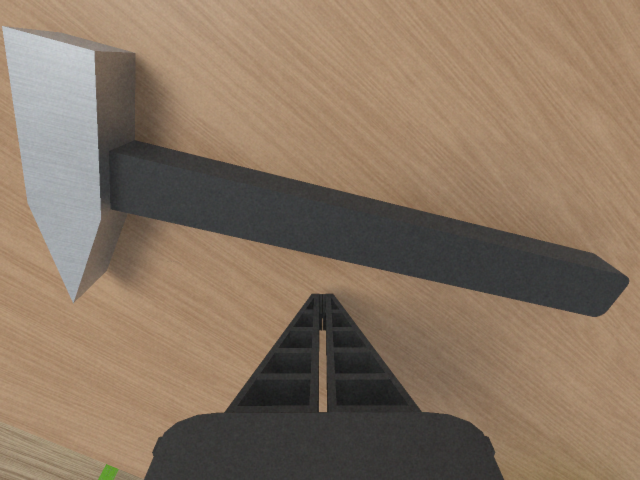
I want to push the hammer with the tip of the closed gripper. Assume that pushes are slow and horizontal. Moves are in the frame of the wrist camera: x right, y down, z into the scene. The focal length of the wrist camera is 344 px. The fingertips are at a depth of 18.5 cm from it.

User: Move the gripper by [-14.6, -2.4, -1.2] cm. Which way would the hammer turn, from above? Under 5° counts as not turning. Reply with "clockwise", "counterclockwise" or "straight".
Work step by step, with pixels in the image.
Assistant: The push goes from [322, 302] to [33, 259].
In the image, it goes mostly left.
The center of mass is at [125, 169].
The push's line passes below the center of mass.
Pushing left, below the center of mass, turns it clockwise.
Answer: clockwise

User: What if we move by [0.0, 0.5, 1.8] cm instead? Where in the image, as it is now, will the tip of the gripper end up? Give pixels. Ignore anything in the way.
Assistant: [322, 305]
